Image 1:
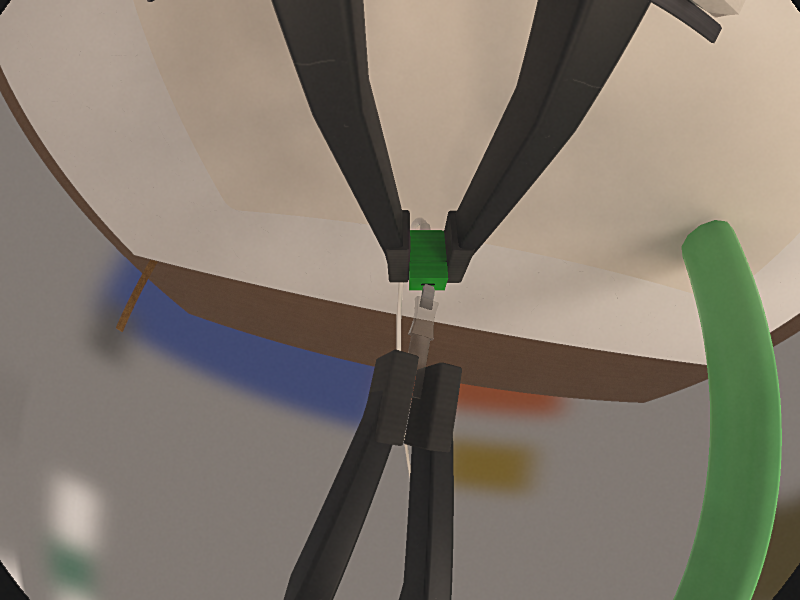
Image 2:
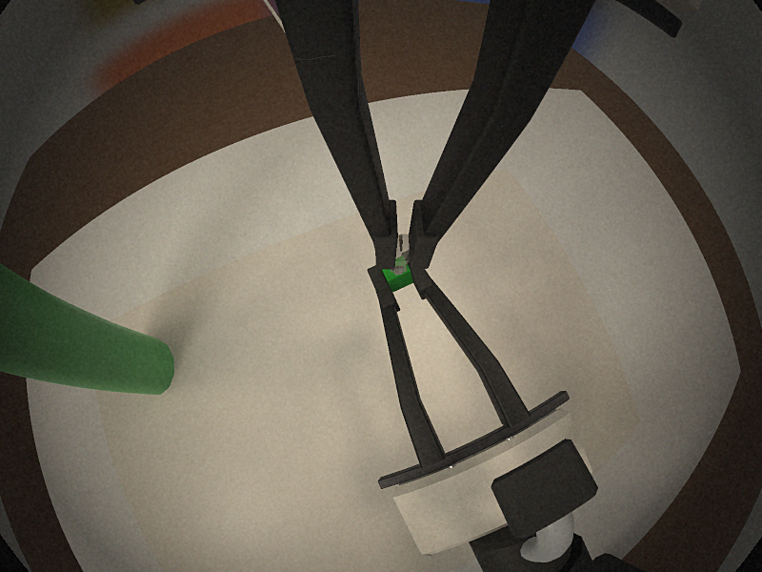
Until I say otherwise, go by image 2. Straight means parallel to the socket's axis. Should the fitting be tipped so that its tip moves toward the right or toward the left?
Its tip should move toward the right.
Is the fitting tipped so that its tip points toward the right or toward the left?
Its tip points toward the left.
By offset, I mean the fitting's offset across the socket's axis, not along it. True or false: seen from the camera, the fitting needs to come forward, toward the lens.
False
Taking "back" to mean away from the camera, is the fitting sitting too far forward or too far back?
too far forward
